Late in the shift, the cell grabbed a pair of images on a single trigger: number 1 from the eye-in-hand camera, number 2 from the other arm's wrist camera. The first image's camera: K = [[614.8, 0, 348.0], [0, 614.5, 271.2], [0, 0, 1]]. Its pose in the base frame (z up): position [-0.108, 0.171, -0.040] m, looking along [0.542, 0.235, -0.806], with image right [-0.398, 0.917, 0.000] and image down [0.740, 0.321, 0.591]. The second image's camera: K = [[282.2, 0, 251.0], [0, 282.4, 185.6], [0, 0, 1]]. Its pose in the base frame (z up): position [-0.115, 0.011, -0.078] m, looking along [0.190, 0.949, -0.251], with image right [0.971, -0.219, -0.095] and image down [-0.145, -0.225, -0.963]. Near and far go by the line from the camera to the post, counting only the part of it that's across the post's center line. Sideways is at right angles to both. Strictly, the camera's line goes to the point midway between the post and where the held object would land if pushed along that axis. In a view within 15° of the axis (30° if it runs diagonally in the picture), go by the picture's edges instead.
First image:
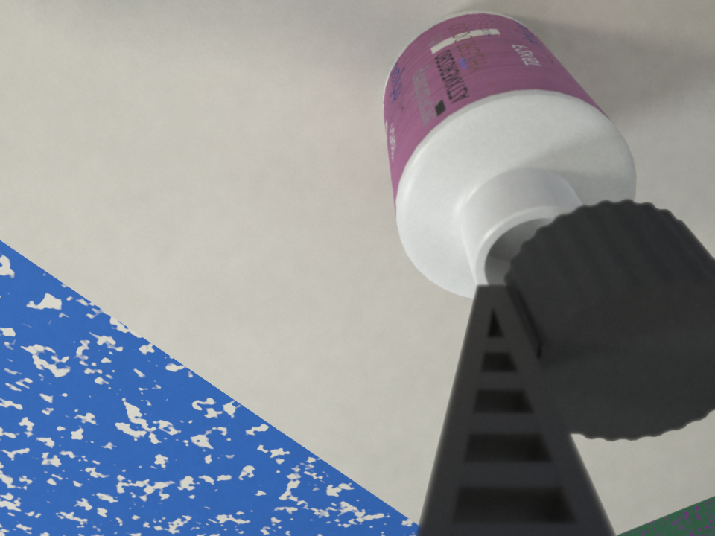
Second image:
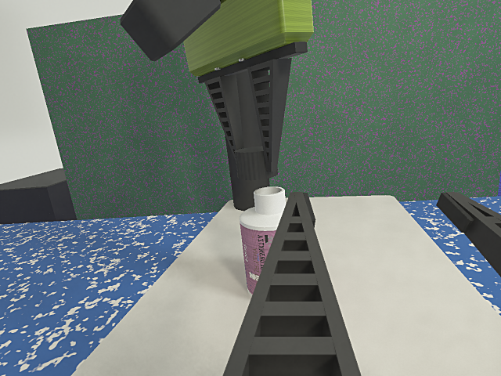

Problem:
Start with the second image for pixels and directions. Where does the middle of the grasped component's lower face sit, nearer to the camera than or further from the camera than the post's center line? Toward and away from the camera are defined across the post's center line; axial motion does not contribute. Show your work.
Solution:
The second image: leading end at x=257, y=175, post at x=269, y=190
The first image: leading end at x=597, y=281, post at x=537, y=263
Let g be the gap along the axis, d the offset away from the second image's camera, and s the offset to the right in the second image
s ≈ -8.5 mm
In the second image it looks 13.8 mm out along the axis: 0.96 g + 0.27 d = 13.8
In the first image it looks 7.2 mm out along the axis: 0.63 g + 0.71 d + 0.33 s = 7.2
Solving: g = 13.9 mm, d = 1.8 mm
Final answer: further
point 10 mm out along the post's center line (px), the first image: x=550, y=292
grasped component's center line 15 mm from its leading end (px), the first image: x=627, y=337
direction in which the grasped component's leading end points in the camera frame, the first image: [0.00, -0.59, 0.81]
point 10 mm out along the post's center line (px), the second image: x=268, y=179
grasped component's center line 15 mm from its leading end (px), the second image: x=256, y=157
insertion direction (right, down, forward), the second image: [0.09, 0.96, 0.25]
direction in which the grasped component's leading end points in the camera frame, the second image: [0.09, 0.96, 0.25]
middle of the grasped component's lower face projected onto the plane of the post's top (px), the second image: x=259, y=191
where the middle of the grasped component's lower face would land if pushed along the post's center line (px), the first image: x=575, y=239

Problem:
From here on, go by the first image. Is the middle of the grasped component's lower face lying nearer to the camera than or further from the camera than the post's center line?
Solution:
nearer
